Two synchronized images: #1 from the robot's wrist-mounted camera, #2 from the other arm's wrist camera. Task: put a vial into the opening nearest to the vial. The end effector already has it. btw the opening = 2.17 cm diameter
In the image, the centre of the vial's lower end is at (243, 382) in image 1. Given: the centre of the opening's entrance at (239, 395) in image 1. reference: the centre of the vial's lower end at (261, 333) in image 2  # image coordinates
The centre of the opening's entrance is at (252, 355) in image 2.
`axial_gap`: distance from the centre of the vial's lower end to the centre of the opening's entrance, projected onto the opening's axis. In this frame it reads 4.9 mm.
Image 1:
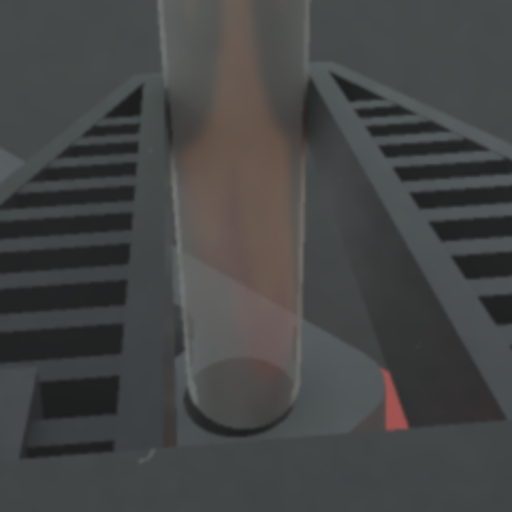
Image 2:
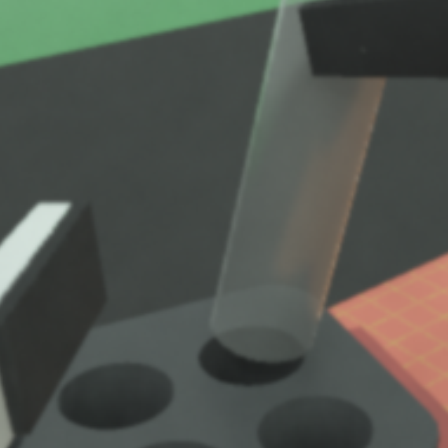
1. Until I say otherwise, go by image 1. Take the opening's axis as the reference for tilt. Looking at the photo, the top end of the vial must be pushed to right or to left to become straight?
left
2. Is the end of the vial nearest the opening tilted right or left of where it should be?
left
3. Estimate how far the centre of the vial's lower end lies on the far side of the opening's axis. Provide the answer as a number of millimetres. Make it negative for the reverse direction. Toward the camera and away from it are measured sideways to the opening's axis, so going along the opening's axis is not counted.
-1.8
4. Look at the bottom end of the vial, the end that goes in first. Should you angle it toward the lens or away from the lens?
toward
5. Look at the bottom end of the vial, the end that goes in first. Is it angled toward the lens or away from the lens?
away
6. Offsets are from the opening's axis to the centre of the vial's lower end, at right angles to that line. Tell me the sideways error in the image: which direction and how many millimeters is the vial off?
Right, 1.0 mm
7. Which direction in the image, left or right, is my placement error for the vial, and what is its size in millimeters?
Right, 1.0 mm
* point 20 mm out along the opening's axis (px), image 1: (232, 314)
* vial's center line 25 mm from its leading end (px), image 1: (241, 297)
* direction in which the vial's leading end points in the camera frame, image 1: [0.02, 0.76, 0.65]
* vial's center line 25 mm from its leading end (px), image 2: (287, 230)
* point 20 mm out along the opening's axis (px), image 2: (250, 271)
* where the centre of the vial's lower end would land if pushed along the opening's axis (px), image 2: (262, 353)
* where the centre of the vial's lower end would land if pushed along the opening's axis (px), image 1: (245, 401)
